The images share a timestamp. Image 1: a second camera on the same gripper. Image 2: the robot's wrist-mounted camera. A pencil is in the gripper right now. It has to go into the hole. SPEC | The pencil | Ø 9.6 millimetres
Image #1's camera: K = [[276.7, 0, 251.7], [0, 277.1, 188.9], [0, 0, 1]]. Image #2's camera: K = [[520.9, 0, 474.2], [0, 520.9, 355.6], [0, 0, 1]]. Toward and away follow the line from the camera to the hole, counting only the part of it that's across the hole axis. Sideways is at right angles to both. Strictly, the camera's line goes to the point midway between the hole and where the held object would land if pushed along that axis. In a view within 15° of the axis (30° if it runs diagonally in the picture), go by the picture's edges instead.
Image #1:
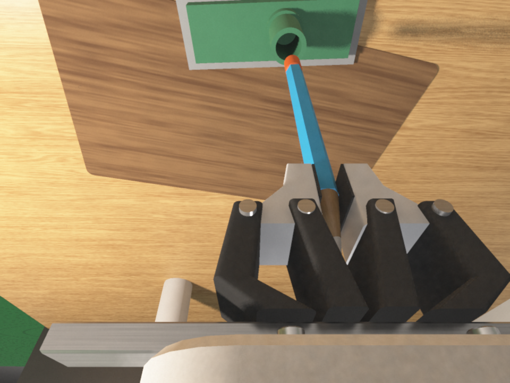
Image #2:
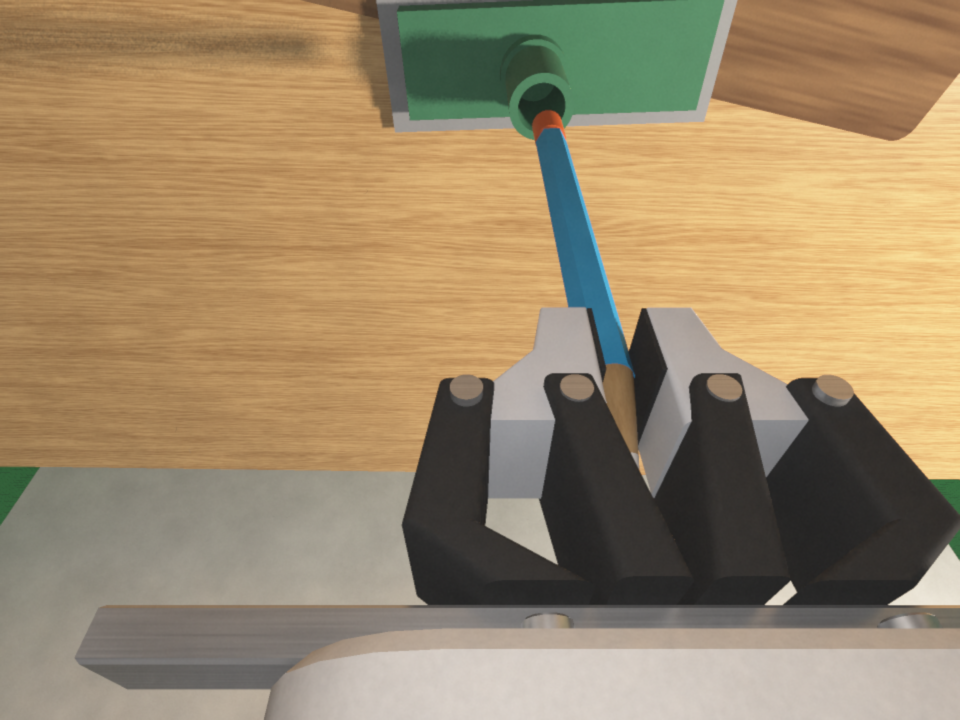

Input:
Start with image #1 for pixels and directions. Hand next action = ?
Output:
It's lined up and straight, so guide it straight in.
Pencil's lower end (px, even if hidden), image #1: [291, 62]
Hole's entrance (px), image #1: [288, 47]
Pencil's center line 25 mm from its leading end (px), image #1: [296, 80]
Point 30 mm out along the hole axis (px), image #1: [293, 65]
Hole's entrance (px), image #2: [541, 108]
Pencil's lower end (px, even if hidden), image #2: [546, 124]
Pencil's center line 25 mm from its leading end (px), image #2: [555, 158]
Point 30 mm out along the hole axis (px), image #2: [550, 144]
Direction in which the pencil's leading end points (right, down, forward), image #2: [0.00, -0.71, 0.70]
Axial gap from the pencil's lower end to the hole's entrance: 19.8 mm
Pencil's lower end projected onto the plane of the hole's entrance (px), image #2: [541, 101]
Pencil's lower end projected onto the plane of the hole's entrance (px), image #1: [288, 50]
